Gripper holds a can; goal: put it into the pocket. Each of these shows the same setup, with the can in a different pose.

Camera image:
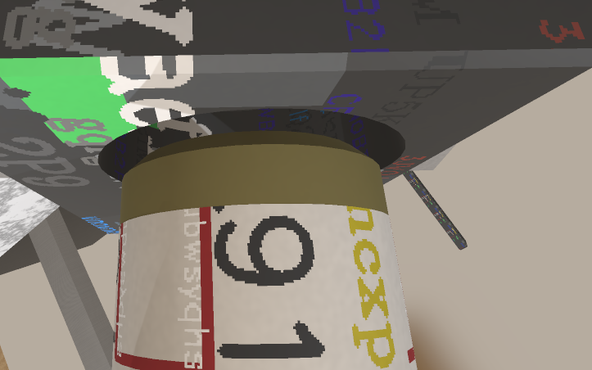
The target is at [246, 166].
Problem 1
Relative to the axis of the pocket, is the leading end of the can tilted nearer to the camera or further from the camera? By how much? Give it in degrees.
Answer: 0 degrees
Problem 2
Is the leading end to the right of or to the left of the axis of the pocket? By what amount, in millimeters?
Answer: 0 mm
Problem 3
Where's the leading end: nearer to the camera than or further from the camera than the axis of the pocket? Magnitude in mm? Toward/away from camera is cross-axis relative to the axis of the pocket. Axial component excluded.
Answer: 0 mm

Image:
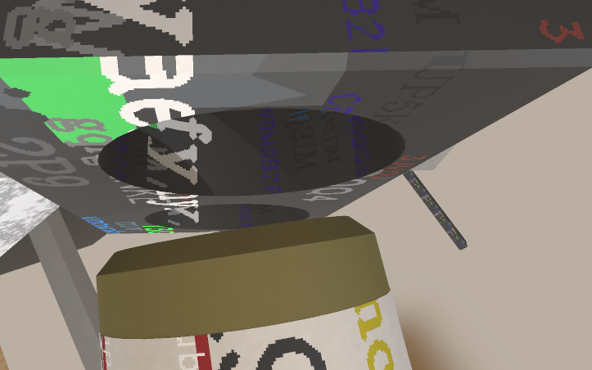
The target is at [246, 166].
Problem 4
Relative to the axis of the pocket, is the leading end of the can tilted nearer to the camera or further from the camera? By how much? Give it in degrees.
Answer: Nearer, 4 degrees
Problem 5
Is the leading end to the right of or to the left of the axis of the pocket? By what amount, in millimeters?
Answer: Left, 2 mm
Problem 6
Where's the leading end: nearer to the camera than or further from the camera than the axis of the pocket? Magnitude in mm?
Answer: Nearer, 1 mm

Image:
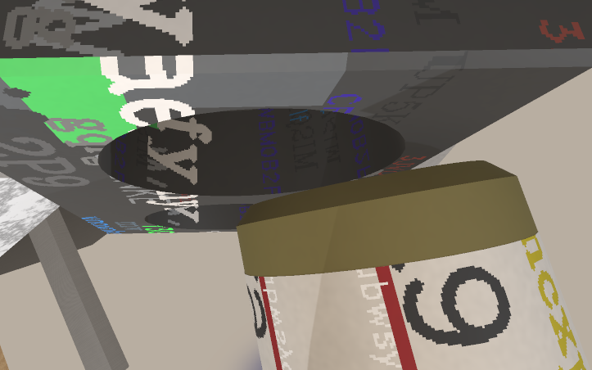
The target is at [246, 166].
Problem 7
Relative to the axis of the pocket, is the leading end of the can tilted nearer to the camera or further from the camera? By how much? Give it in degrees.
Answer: Nearer, 8 degrees
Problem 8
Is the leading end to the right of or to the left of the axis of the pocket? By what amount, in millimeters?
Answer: Right, 13 mm

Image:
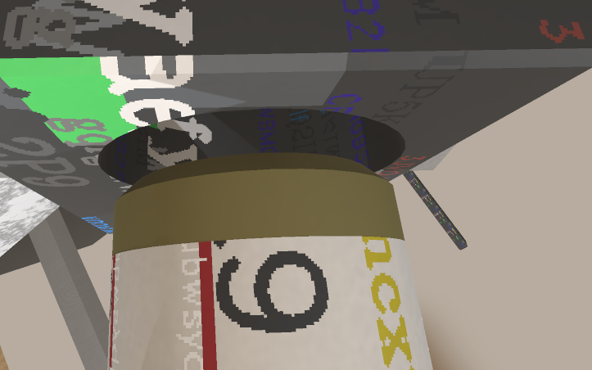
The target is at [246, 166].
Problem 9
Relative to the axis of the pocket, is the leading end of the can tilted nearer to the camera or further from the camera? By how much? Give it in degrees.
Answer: 0 degrees
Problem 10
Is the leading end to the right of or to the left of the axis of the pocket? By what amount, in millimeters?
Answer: 0 mm
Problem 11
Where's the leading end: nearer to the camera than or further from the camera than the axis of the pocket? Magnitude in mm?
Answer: Nearer, 3 mm

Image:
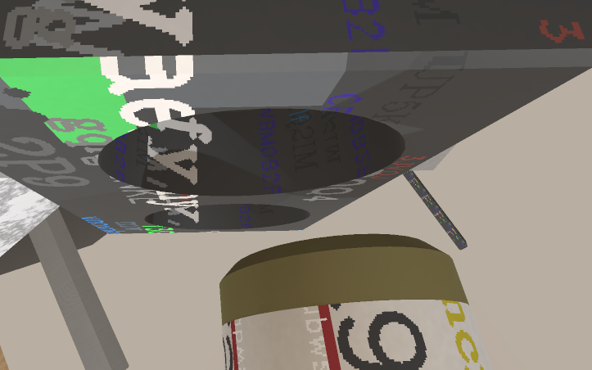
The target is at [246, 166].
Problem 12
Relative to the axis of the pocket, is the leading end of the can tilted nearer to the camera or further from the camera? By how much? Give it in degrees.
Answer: Further, 10 degrees
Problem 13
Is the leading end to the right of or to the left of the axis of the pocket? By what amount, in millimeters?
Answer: Right, 9 mm
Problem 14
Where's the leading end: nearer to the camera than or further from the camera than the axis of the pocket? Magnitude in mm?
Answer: Further, 13 mm

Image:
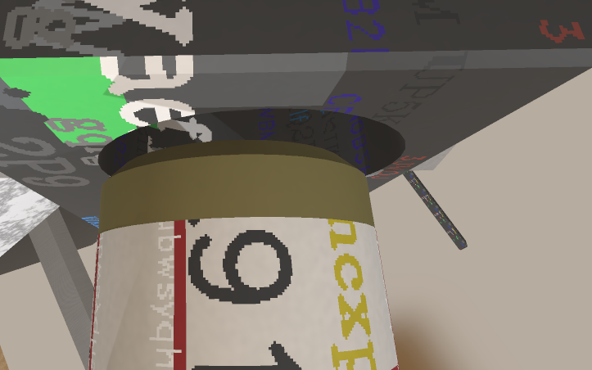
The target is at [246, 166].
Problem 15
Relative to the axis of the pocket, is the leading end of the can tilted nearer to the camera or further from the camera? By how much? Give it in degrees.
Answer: 0 degrees
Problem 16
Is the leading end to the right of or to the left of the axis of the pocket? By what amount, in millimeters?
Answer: Left, 2 mm
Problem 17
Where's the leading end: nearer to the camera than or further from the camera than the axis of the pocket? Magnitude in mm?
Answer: Nearer, 1 mm

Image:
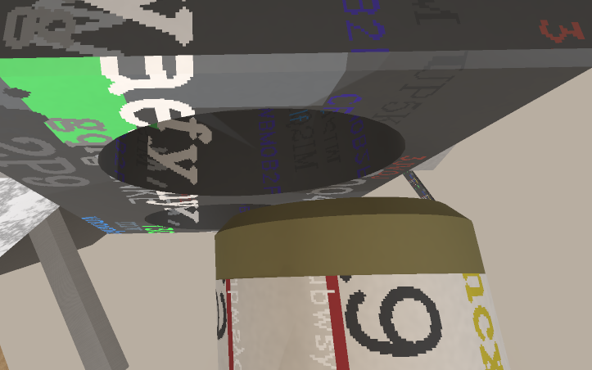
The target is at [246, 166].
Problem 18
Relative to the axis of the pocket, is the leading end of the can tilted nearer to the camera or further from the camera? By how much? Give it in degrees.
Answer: 0 degrees
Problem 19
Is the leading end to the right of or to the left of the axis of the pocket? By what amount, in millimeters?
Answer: Right, 10 mm
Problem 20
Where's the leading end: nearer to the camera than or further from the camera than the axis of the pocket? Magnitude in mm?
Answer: Further, 6 mm

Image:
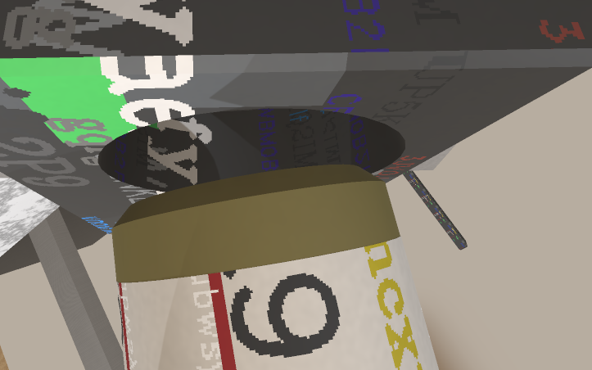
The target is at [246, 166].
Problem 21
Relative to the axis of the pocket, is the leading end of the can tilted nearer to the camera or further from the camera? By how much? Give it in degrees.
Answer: Nearer, 6 degrees
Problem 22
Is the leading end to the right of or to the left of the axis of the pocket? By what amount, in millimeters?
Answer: Left, 1 mm
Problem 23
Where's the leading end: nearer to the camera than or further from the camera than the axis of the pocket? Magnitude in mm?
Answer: Nearer, 2 mm
